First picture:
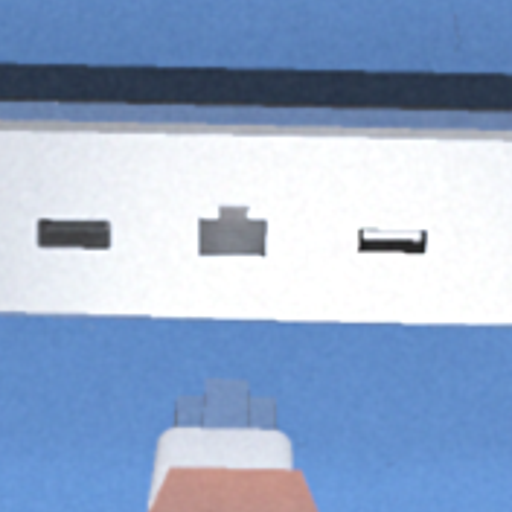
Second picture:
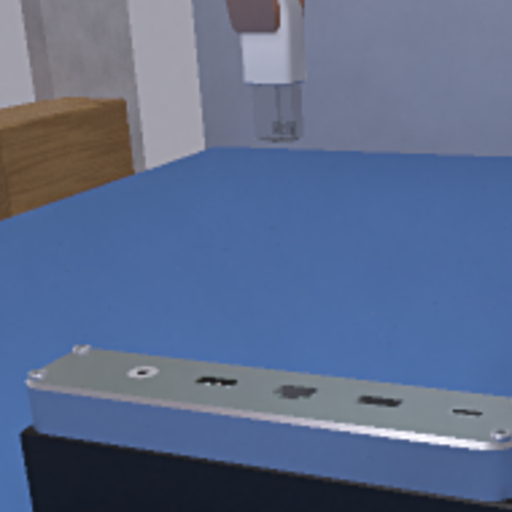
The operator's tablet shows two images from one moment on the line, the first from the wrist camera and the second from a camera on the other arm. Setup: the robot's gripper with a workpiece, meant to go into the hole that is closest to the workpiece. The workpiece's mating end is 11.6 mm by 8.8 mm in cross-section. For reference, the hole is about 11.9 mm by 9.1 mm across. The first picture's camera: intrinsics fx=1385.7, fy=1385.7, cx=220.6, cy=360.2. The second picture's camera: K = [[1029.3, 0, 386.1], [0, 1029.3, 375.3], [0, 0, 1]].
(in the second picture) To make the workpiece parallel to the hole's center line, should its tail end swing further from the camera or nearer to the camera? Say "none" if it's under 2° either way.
none

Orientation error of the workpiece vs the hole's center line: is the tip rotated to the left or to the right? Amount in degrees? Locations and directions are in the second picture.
0.1° left

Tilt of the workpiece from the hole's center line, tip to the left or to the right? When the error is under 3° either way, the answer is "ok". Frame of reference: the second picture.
ok

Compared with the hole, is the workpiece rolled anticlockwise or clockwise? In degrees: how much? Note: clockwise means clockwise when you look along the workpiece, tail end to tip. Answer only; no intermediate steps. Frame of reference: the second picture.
0.0°

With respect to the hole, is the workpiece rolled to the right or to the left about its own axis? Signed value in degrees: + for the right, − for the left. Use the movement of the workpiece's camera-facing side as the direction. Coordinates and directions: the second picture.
0.0
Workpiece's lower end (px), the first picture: (226, 420)
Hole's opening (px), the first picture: (232, 237)
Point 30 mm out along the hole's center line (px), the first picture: (230, 295)
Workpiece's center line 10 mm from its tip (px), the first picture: (224, 457)
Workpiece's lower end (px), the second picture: (279, 139)
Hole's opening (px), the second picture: (295, 391)
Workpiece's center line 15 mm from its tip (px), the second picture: (276, 82)
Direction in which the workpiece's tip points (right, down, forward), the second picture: [0.02, 0.93, 0.37]
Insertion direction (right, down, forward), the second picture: [0.03, 0.93, 0.37]
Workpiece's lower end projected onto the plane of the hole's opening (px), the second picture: (295, 391)
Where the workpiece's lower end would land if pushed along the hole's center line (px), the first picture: (233, 237)
